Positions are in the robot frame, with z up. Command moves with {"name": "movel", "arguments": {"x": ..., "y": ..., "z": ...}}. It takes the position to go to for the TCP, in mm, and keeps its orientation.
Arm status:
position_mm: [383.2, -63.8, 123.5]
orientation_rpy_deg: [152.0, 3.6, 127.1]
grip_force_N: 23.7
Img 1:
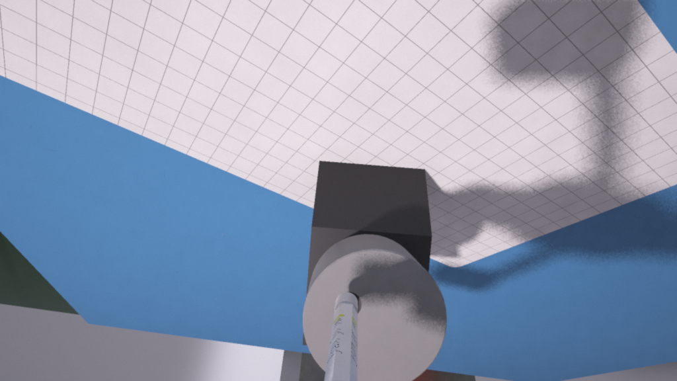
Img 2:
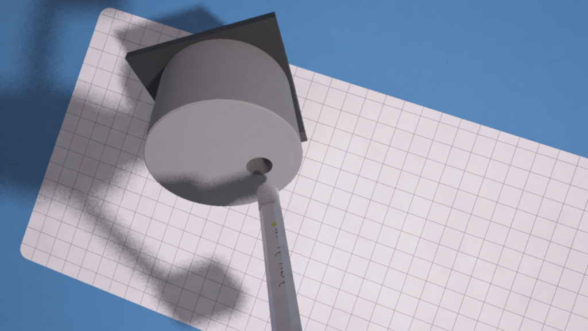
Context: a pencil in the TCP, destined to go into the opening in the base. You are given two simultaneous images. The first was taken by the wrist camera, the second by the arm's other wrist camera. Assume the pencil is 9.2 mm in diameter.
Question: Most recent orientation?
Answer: [152.0, 3.6, 127.1]
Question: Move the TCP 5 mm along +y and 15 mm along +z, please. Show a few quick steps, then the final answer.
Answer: Now at [383.2, -63.8, 123.5]
Move by [0.0, 5.0, 15.0]
x: 383.2 + 0.0 = 383.2
y: -63.8 + 5.0 = -58.8
z: 123.5 + 15.0 = 138.5
=> {"name": "movel", "arguments": {"x": 383.2, "y": -58.8, "z": 138.5}}
